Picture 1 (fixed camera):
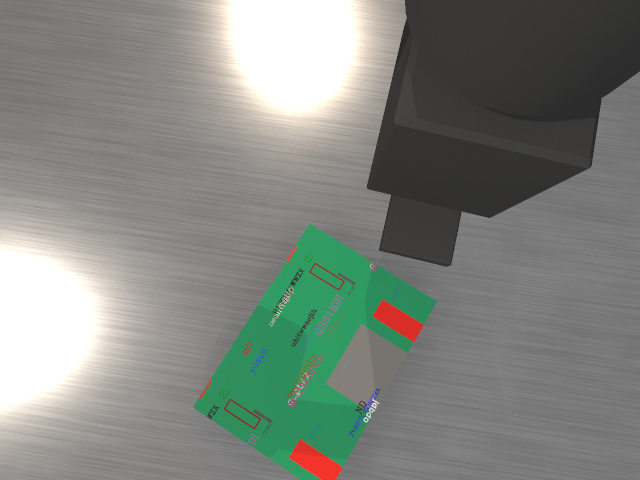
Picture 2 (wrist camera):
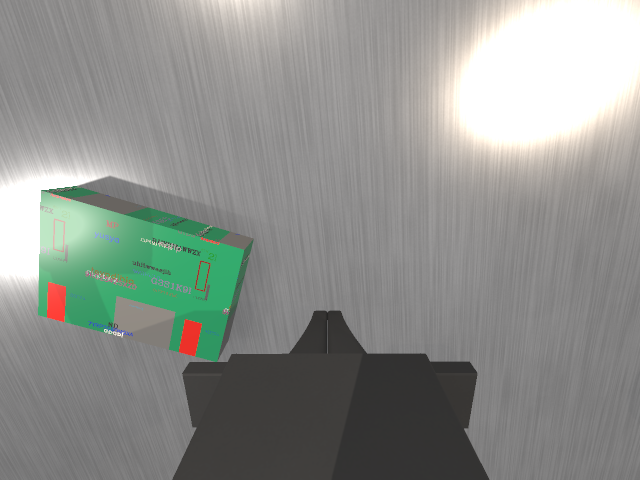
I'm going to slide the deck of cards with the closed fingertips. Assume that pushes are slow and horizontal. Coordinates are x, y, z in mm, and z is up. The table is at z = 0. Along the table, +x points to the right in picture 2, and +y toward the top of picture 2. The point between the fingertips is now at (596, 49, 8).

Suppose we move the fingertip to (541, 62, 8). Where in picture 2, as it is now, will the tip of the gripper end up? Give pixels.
(214, 290)

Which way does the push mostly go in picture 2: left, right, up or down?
left

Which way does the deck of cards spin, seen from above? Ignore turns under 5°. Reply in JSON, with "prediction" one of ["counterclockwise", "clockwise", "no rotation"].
{"prediction": "no rotation"}

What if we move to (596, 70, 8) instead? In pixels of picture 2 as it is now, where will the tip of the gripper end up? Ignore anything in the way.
(327, 274)

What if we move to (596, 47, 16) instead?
(327, 327)

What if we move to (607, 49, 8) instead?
(350, 314)

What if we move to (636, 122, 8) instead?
(425, 161)

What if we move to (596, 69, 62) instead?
(329, 352)
